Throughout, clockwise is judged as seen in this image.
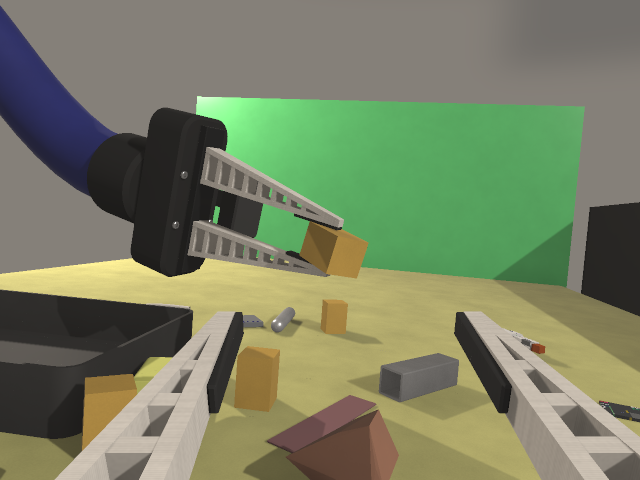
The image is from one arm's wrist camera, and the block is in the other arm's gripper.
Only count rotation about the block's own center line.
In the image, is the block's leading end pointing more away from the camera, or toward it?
Toward

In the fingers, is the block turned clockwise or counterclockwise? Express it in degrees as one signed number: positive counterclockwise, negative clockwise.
-4.8
